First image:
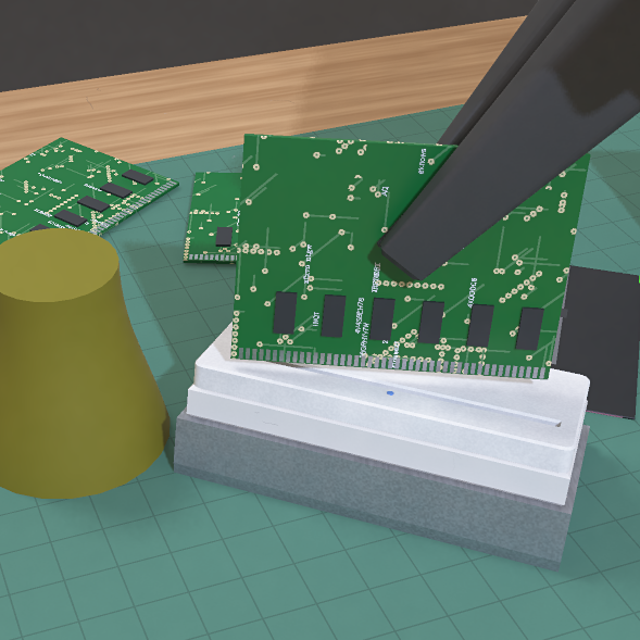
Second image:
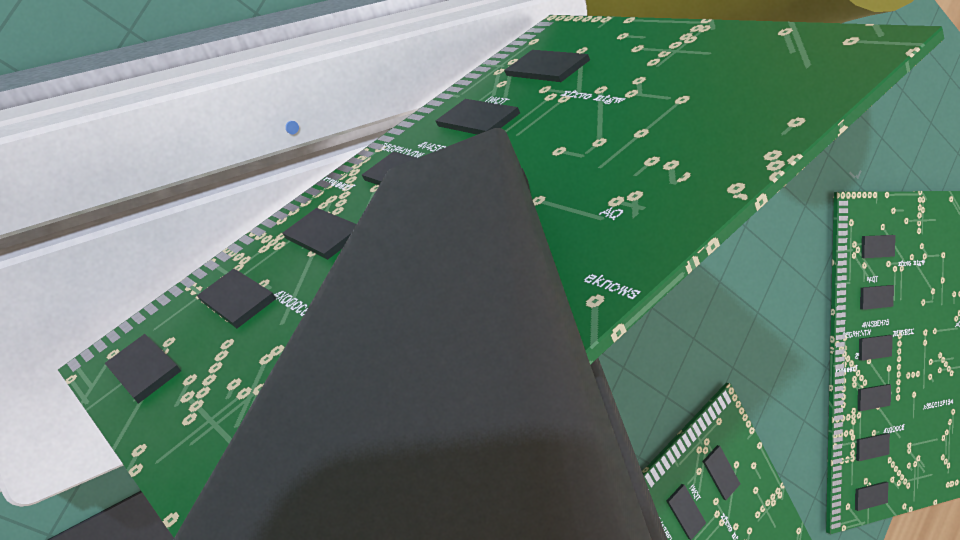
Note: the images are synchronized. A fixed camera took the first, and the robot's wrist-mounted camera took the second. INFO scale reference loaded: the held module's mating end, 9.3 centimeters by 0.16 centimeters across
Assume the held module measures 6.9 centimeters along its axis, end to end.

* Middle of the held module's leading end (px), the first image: (387,368)
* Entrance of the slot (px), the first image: (394,386)
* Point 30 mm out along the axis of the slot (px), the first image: (408,292)
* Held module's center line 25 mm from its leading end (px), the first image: (397,291)
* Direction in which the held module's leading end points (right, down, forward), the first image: [-0.03, 0.89, 0.45]
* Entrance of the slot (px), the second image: (298,159)
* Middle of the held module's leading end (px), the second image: (332,176)
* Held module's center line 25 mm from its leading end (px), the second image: (419,205)
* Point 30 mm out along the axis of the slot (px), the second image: (397,201)
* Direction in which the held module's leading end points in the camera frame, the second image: [-0.57, -0.23, 0.79]
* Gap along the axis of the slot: 4.1 mm
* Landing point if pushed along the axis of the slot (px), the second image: (321,171)
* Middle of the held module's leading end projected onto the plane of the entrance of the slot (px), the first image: (386,380)
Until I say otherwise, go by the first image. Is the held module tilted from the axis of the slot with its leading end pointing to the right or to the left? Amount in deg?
1.0 degrees right
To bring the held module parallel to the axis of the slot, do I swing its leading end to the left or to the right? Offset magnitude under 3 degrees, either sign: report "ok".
ok
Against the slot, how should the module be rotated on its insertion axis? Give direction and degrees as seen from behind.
Clockwise 17.4°
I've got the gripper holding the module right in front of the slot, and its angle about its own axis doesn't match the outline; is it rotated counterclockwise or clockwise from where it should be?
It's rotated 17.4° counterclockwise from where it should be.
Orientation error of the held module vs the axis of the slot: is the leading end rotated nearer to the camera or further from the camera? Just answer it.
Further
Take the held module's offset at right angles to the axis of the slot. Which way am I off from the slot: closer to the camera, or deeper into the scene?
Deeper into the scene.
